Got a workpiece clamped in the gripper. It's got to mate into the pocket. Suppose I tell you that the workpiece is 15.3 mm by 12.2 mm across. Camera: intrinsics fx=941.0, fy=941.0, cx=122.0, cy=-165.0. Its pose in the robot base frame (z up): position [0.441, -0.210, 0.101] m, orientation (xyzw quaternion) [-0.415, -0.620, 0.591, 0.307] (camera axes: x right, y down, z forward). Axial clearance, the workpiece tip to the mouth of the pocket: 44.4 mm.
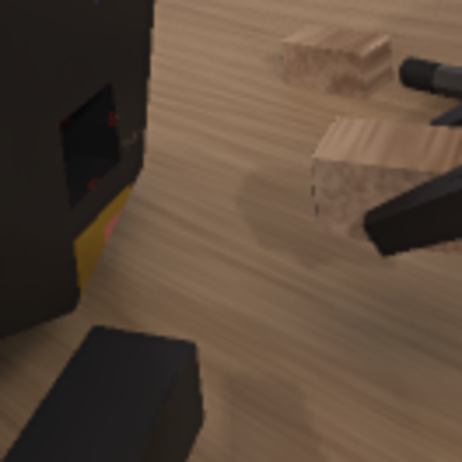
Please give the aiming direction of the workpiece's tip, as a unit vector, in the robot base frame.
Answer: [0.01, -1.00, 0.00]
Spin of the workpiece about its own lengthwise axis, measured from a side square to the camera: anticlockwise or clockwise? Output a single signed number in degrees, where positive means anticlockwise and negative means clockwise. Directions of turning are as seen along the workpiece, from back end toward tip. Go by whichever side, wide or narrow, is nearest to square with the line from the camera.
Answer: 28.0
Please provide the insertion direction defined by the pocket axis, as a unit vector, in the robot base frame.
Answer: [0.00, -1.00, 0.00]
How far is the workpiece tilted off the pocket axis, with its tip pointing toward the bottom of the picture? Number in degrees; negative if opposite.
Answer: 0.2
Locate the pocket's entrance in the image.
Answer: (91, 143)
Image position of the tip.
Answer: (327, 172)
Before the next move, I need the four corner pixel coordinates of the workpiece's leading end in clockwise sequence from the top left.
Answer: (336, 115), (342, 185), (317, 232), (310, 157)
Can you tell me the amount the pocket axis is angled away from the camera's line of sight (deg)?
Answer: 60.3
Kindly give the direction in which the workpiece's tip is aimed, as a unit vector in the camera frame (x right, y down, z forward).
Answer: [-0.88, 0.04, 0.47]
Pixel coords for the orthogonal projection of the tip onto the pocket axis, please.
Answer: (329, 174)
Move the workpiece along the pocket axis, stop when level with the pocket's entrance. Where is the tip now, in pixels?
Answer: (88, 140)
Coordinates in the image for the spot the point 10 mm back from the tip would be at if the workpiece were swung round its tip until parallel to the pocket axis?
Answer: (390, 180)
